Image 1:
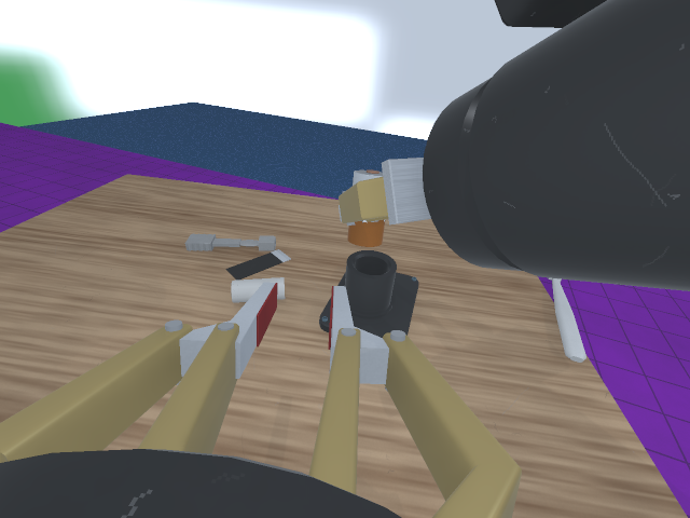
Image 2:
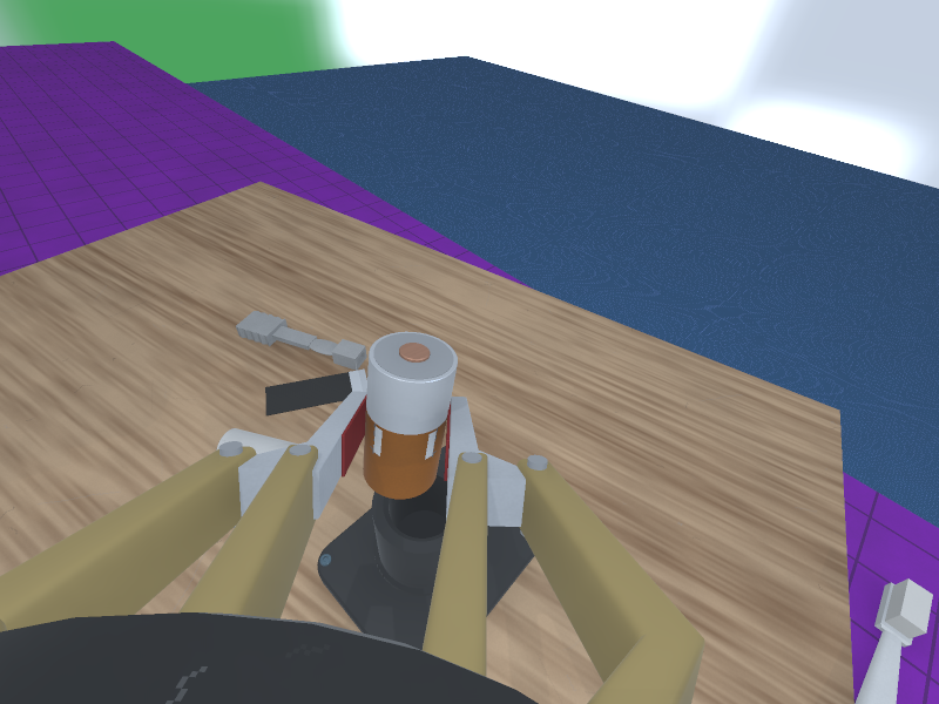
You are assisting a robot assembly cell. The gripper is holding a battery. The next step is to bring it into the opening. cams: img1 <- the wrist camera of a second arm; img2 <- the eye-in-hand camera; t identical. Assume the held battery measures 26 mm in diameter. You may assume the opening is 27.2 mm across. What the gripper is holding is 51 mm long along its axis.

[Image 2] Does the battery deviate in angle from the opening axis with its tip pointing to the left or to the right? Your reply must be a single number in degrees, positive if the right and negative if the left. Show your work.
Tip at [400, 469]
50 mm back along its center line: [414, 354]
If it were straight, that would be at [393, 372]
The difference has a component of 20.9 px to the right
At about 3.55 px/mm, that's 20.9 / 3.55 = 5.9 mm
Its upper end leans asin(5.9 / 50) = 7° that way, so its tip points to the left
Answer: -7
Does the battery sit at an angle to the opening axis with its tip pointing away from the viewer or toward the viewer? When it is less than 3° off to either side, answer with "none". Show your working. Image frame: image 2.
If it were straight, the battery would be seen about 31° from end-on
It's seen about 41° from end-on
Its upper end leans 41 - 31 = 10° away from the viewer, so its tip points toward the viewer
Answer: Toward
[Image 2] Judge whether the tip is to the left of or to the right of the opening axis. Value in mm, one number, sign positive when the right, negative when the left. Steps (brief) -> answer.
Tip at [400, 469], opening at [423, 501]
Gap along the axis ≈ 21.4 mm
Pushed straight in, it lands at [402, 498]
Its miss has a component of 21.1 px to the left
Scale that way ≈ 2.59 px/mm
Offset = 21.1 / 2.59 = 8.1 mm
Answer: -8.1
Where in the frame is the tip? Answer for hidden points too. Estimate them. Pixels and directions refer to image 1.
[364, 241]
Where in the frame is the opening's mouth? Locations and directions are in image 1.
[371, 263]
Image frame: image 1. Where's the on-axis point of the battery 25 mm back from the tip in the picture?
[368, 208]
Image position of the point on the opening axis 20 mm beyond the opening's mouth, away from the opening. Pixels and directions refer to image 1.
[374, 241]
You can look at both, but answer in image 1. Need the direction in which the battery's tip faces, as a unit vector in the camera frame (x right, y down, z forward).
[-0.09, 0.93, 0.36]
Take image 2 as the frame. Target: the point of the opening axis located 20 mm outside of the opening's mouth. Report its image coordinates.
[423, 474]
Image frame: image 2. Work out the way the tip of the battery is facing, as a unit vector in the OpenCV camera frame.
[-0.17, 0.82, 0.54]
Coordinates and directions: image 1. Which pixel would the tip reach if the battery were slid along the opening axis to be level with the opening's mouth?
[361, 264]
